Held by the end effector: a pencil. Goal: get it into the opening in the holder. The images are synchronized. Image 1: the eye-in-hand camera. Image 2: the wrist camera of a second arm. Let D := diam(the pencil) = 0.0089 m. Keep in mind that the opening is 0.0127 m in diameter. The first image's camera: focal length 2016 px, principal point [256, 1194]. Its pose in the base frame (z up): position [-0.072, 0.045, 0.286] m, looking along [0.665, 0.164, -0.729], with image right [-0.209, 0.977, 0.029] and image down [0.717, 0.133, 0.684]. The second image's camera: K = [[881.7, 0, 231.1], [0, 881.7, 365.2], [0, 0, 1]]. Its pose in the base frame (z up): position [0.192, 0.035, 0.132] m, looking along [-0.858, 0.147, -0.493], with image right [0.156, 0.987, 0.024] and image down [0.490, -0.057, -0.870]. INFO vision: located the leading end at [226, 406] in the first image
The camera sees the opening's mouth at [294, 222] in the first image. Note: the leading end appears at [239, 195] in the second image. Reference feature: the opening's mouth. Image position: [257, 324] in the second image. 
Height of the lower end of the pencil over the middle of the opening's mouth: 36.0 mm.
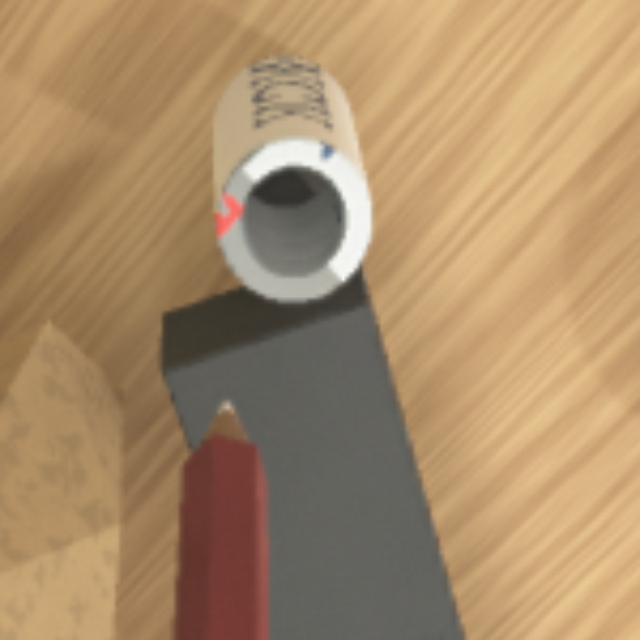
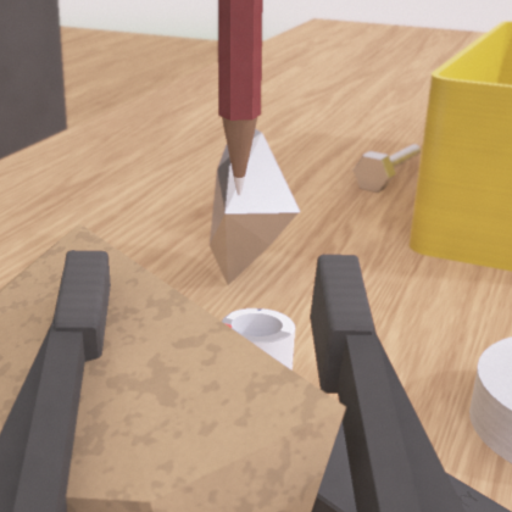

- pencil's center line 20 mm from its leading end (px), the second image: [239, 101]

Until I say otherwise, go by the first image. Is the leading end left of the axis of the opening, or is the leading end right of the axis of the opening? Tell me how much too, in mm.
9.3 mm left

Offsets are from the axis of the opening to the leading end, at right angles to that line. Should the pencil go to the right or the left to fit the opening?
It should go to the right.
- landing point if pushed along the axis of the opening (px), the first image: [220, 286]
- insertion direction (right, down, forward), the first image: [-0.03, -0.68, 0.73]
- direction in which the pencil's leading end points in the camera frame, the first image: [0.00, -0.69, 0.73]

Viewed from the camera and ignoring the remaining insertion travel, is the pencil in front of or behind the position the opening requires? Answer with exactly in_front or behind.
behind

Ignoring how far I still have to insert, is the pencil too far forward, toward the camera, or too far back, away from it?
It's too far back.
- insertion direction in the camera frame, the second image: [-0.02, 0.87, 0.49]
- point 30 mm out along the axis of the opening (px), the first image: [306, 315]
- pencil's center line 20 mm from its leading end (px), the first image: [224, 487]

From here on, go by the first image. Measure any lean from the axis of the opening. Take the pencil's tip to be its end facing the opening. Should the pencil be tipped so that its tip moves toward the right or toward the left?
Its tip should move toward the left.

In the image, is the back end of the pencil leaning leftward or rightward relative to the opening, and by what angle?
Leftward, 2°
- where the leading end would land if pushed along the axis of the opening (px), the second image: [235, 342]
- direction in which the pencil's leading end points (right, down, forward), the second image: [0.00, 0.86, 0.51]
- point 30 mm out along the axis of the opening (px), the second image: [262, 207]
